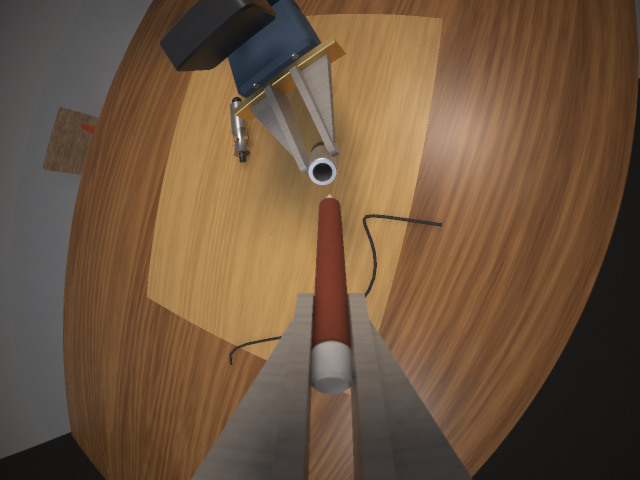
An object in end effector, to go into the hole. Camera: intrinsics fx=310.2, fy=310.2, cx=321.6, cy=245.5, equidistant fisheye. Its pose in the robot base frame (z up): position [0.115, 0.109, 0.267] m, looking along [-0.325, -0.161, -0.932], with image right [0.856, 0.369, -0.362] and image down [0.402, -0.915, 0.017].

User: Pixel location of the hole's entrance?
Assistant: [322, 172]
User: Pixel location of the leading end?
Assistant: [329, 195]
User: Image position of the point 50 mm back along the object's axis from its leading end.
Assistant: [330, 255]
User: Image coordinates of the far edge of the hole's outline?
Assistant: [322, 181]
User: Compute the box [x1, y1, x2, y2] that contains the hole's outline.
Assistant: [312, 162, 332, 181]
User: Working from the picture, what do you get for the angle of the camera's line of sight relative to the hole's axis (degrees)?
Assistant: 19.5°
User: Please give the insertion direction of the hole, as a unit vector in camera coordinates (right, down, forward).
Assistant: [0.01, -0.55, 0.84]
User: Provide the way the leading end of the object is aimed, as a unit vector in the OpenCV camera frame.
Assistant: [0.02, -0.54, 0.84]
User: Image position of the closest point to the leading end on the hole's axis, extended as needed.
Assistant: [321, 192]
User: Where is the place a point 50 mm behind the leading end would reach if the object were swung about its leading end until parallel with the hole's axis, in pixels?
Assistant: [330, 255]
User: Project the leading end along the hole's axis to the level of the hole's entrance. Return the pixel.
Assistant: [329, 175]
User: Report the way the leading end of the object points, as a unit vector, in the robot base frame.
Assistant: [-0.48, 0.37, -0.80]
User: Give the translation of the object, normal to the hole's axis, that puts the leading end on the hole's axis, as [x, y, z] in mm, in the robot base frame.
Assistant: [-3.4, 0.2, 2.1]
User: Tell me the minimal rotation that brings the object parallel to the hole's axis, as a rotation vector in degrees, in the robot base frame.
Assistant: [0, 0, 0]
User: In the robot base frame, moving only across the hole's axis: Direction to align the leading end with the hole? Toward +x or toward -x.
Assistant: -x
